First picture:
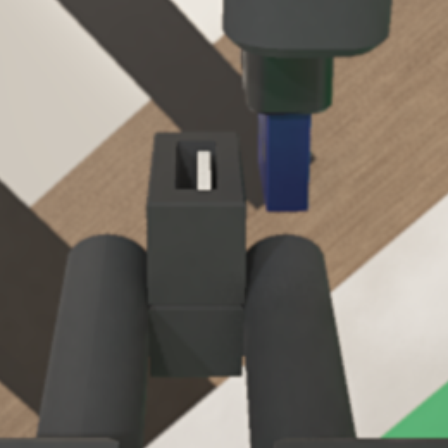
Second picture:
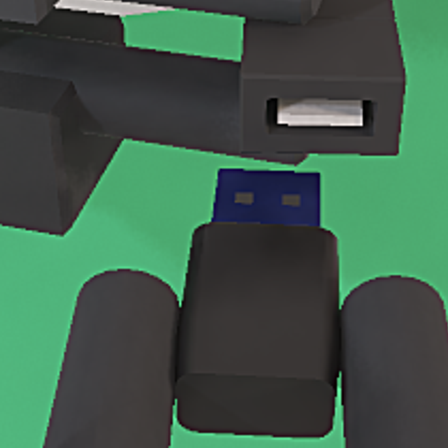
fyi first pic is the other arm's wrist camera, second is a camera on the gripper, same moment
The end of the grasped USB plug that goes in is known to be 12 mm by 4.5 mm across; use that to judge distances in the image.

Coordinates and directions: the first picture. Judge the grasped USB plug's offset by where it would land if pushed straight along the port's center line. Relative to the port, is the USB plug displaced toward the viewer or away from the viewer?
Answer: Toward the viewer
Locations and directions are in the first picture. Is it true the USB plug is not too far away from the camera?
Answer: Yes
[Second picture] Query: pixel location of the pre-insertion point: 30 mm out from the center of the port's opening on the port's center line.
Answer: (331, 314)
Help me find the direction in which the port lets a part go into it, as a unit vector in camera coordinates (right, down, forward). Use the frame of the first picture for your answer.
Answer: [0.00, 0.94, 0.35]
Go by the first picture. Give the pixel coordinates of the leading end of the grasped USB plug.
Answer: (281, 184)
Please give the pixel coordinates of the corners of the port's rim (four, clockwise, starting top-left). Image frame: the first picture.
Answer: (176, 140), (216, 140), (218, 189), (173, 189)
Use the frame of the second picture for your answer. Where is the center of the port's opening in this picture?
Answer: (321, 117)
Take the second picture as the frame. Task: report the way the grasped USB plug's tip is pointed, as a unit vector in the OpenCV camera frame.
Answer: [0.06, -0.51, 0.86]
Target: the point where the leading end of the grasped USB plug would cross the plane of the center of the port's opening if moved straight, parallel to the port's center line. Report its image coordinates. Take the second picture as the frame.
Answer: (269, 182)
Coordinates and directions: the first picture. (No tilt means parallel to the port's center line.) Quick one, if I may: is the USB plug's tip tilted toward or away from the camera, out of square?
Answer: Away
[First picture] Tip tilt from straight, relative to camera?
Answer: 2° away from the camera.
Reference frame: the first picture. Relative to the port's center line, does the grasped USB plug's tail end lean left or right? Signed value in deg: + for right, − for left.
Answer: -1
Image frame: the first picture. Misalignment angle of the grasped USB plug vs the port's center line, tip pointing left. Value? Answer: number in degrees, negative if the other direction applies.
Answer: -1
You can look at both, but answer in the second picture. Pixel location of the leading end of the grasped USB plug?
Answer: (269, 184)
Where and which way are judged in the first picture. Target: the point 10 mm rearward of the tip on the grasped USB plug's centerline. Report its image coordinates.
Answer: (283, 102)
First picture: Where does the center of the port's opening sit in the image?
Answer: (196, 163)
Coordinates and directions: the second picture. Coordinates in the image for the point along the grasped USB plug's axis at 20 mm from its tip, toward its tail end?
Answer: (261, 305)
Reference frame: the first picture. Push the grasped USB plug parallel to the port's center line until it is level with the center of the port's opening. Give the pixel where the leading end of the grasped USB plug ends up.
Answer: (281, 187)
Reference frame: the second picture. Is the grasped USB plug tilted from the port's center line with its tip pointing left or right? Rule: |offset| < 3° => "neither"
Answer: neither
